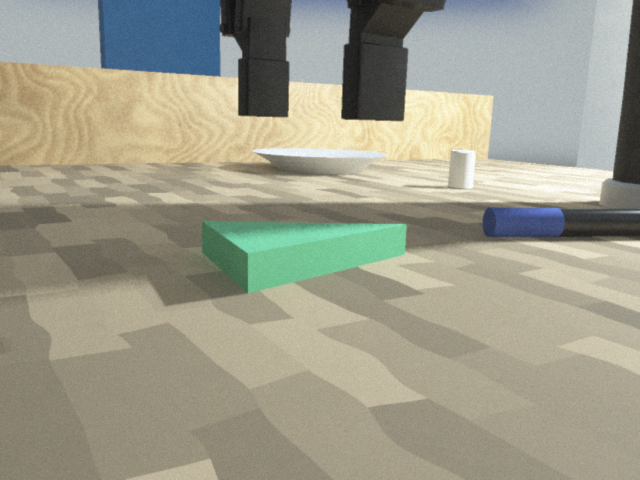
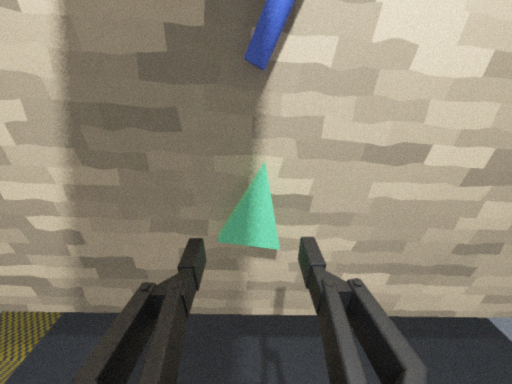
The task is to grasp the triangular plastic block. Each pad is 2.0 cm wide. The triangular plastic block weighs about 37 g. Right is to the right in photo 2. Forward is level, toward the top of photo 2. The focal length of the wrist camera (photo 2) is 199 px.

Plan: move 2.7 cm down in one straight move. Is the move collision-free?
Yes.

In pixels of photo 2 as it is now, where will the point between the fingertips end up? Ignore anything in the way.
(252, 226)

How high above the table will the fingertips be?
3.3 cm

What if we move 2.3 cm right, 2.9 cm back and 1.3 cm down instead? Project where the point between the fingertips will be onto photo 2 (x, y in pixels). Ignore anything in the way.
(279, 263)

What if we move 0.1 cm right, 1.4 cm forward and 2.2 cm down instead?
(253, 215)

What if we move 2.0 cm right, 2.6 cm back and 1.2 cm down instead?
(275, 261)

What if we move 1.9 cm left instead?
(226, 249)
